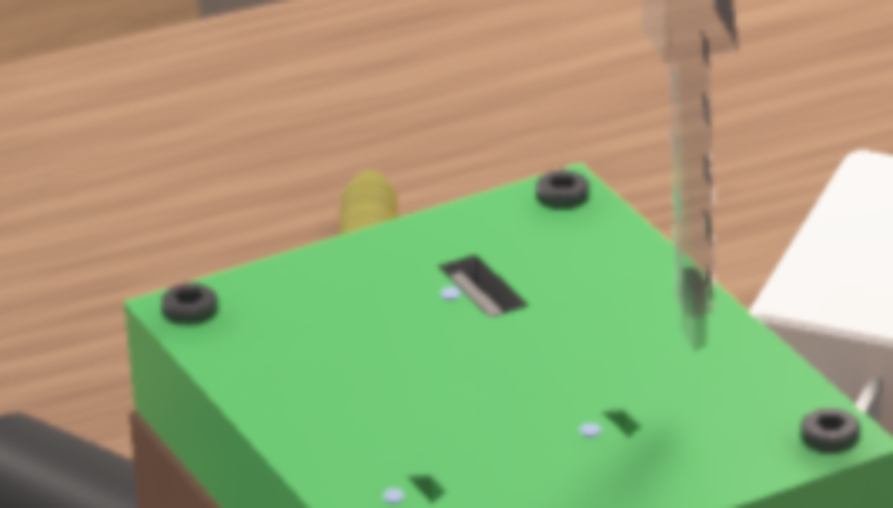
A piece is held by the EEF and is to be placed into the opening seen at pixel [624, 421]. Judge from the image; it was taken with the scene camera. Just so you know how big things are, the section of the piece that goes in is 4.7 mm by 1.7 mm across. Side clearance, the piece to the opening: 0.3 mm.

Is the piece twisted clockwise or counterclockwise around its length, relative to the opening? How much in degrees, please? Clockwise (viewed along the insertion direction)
Hard to tell from this view: probably between 33° clockwise and 2° clockwise. A closer look or another angle would help.
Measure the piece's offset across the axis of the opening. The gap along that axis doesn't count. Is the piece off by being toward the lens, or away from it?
Away from the lens, 4.4 mm.
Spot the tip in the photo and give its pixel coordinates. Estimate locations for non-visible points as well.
[695, 340]
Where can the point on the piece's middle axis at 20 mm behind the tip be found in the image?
[692, 176]
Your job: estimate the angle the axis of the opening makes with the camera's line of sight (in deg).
56
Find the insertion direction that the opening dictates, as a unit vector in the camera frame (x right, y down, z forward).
[0.01, 0.79, 0.62]
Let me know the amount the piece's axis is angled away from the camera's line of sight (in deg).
56
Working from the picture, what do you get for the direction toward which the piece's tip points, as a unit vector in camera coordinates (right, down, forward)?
[0.03, 0.78, 0.63]
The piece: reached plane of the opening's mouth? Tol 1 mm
no
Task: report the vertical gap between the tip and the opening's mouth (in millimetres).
7.3
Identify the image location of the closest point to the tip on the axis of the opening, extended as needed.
[624, 363]
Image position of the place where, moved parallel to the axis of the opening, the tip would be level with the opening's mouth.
[694, 397]
